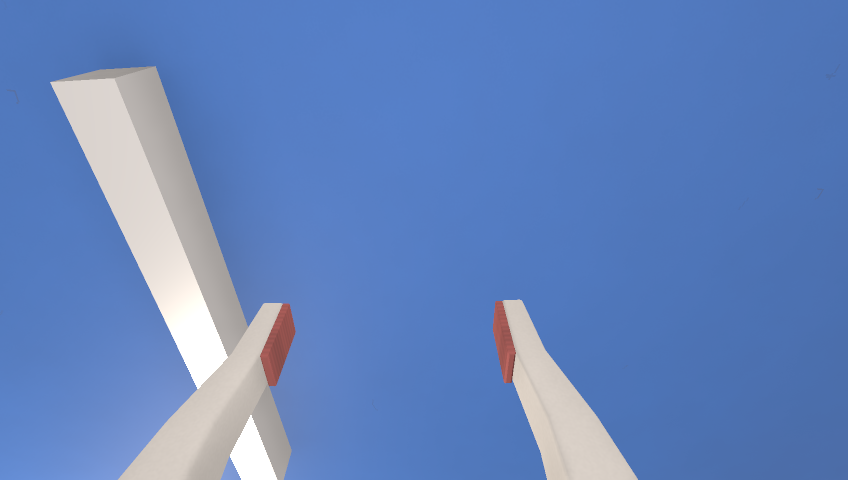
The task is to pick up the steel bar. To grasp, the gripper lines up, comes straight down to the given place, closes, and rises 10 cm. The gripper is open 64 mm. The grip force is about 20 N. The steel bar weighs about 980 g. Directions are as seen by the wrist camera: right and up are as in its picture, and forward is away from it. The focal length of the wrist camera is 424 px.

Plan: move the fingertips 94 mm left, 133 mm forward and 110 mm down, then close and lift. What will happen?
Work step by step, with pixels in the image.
Open fingertips: (209, 452) and (310, 451)
Their height above the table: 7 mm
Way in: clear.
The fingers overlap it by 18 mm from their tips.
Width at the pads: 20 mm
Once gripped, the pads press on it head-on.
Weight: about 980 g
Center of mass: (212, 329), 108 mm horizontally from the middle of where it's gripped
That's more twist than the pads can resist.
Answer: It swings in the fingers, since they grip too far from its center of mass.

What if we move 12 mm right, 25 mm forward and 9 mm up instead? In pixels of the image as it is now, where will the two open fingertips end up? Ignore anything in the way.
(344, 282) and (514, 280)

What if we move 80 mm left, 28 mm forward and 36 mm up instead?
(106, 209) and (273, 207)

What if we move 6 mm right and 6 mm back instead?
(306, 321) and (515, 318)

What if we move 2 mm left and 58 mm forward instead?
(328, 294) and (469, 292)

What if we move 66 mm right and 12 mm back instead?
(507, 325) and (727, 322)

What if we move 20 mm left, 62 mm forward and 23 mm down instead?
(290, 342) and (428, 340)

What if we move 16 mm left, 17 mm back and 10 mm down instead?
(216, 365) and (445, 362)

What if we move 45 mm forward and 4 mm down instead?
(325, 306) and (475, 304)
